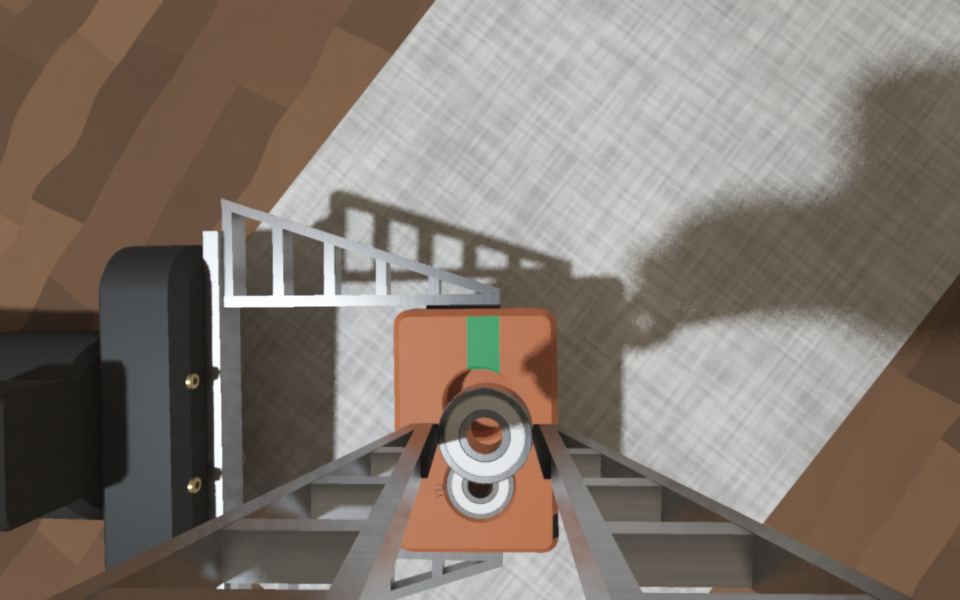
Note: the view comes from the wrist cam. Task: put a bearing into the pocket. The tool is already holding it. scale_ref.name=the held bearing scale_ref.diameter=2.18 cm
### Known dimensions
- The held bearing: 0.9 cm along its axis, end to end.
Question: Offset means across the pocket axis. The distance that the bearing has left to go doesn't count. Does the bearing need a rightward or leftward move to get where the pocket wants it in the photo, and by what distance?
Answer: Leftward, 3.7 mm
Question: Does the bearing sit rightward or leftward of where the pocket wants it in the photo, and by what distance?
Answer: Rightward, 3.7 mm
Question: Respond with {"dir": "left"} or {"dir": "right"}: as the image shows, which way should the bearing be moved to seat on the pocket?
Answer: {"dir": "left"}
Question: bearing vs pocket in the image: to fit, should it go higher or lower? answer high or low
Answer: low
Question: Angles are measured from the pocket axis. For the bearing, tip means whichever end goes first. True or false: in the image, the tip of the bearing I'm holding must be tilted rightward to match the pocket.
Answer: False
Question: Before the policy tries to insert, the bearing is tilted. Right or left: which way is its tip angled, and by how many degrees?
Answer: Right, 3 degrees
